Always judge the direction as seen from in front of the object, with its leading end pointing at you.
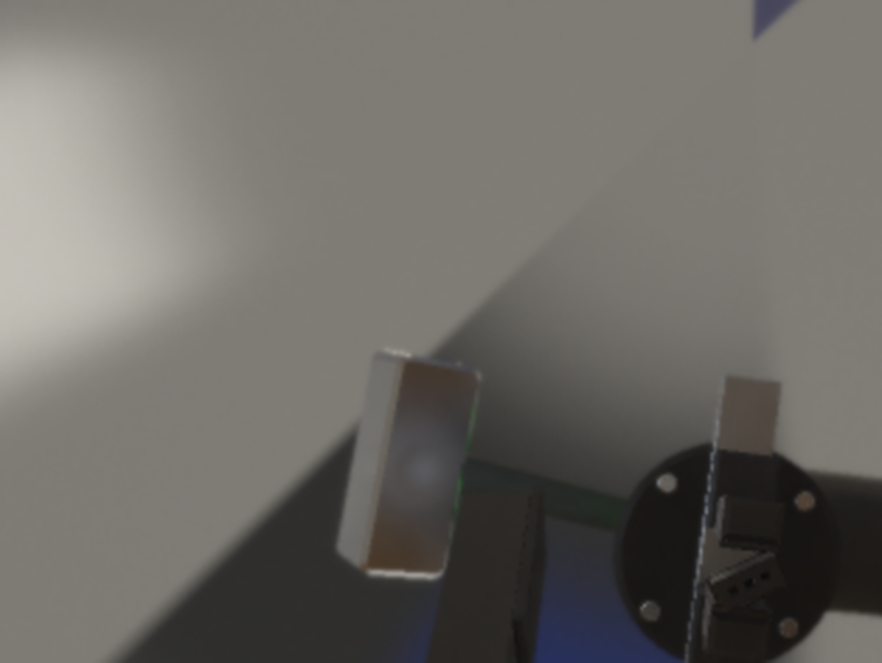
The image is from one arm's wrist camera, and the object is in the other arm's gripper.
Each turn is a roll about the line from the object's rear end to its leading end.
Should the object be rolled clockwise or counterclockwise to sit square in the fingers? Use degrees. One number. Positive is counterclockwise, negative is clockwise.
-31.9
